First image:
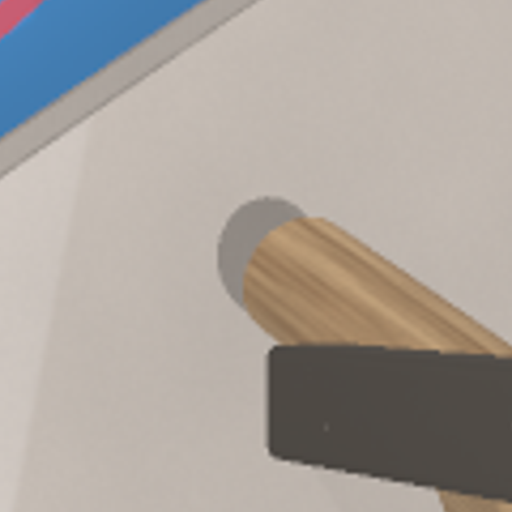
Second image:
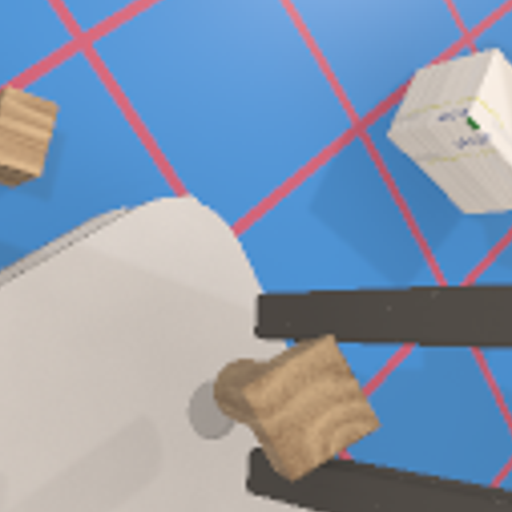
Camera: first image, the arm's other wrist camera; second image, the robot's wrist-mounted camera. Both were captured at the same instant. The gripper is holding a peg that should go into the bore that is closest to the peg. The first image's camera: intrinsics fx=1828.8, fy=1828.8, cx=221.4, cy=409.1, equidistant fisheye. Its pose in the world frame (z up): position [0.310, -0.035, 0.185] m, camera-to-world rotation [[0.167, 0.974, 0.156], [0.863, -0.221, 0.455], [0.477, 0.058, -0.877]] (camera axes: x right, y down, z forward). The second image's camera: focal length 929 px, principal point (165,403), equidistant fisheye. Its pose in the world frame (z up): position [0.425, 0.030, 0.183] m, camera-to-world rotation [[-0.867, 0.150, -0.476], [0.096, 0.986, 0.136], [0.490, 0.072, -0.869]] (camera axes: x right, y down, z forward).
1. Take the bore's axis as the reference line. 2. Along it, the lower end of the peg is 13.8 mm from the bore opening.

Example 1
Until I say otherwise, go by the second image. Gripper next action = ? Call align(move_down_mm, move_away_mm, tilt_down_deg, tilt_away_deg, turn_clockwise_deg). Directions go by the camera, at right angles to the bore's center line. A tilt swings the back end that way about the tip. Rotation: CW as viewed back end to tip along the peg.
align(4.6, 2.4, -2, 22, 0)
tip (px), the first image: (299,276)
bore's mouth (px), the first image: (270,257)
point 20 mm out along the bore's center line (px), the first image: (377,254)
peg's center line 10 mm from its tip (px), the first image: (353,317)
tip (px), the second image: (244,390)
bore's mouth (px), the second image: (213,410)
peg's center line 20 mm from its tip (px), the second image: (269,397)
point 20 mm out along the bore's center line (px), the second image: (270,418)
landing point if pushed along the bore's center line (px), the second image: (206,386)
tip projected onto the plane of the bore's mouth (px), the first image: (229,277)
